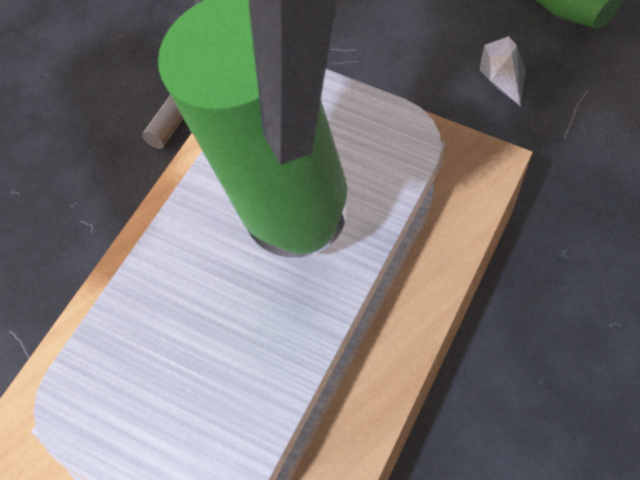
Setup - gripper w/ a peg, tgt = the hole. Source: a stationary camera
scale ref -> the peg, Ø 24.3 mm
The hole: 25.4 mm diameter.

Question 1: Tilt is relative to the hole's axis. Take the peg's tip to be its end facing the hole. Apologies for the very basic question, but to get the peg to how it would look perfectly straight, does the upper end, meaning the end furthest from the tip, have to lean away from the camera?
Yes
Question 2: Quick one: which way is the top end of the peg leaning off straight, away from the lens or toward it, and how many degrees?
Toward the lens, 2°
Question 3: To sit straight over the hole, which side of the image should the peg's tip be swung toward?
Left
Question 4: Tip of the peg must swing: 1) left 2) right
1
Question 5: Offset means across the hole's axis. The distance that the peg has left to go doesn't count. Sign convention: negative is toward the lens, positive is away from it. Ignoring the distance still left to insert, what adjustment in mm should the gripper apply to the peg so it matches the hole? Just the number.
11.6
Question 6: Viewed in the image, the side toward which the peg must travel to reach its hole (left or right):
Left
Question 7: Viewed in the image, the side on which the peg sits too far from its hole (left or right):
Right
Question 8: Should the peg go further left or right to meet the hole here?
left
